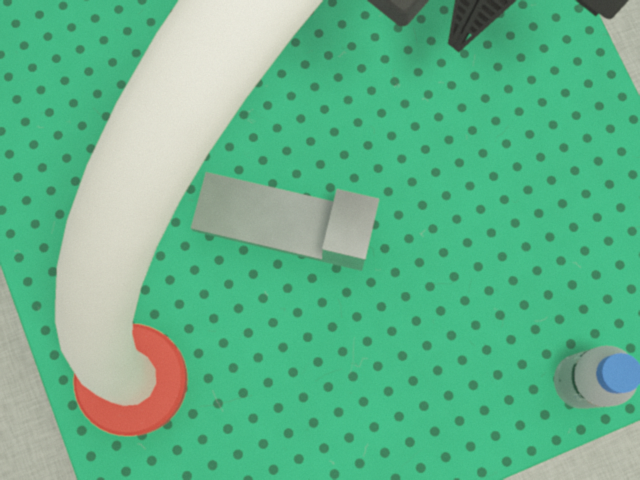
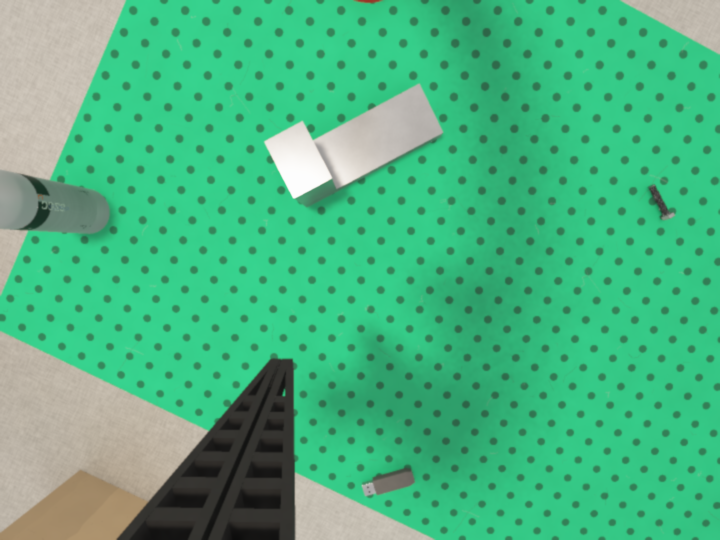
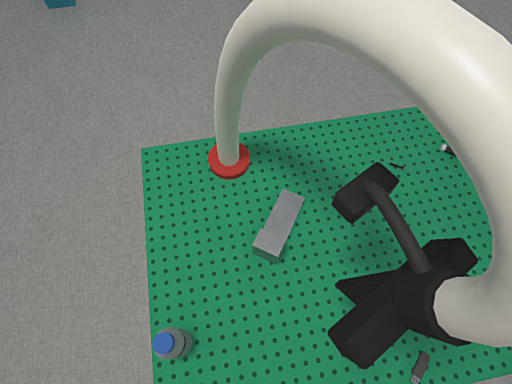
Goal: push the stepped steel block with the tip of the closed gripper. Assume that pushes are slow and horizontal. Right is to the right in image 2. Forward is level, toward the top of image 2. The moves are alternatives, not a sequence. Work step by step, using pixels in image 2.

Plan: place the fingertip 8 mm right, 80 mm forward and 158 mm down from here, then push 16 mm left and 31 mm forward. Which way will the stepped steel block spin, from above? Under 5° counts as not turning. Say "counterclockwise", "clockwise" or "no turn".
Center of mass: (335, 156)
Path: (331, 219) to (314, 186)
Looking along the push, its line passes 30 mm left of the center of mass.
Pushing on the left turns it clockwise.
Answer: clockwise

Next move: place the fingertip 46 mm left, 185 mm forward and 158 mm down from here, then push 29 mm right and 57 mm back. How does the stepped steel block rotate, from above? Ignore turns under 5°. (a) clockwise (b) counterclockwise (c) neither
Center of mass: (335, 156)
Path: (272, 104) to (304, 167)
Looking along the push, its line passes 30 mm right of the center of mass.
Pushing on the right turns it counterclockwise.
Answer: b

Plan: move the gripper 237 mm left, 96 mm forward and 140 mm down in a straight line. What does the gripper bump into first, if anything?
Path of the gripper's tip: (282, 363) to (53, 199)
Height above the table: 173 mm to 33 mm
After 253 mm, a finger hits the bottle at (19, 212).
Answer: The bottle

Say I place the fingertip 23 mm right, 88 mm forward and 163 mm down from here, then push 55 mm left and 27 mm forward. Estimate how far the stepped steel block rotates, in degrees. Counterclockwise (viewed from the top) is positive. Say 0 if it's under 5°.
Center of mass: (335, 156)
Path: (347, 211) to (289, 182)
Looking along the push, its line passes 39 mm left of the center of mass.
Pushing on the left turns it clockwise.
Answer: -21

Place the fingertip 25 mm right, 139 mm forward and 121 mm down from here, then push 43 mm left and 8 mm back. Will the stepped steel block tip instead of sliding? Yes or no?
Center of mass: (335, 156)
Path: (347, 142) to (294, 152)
The push is 52 mm up, and the edge of the base is 51 mm past the center of mass.
Tipping takes table friction over about 1.0, and most tables have less.
Answer: No
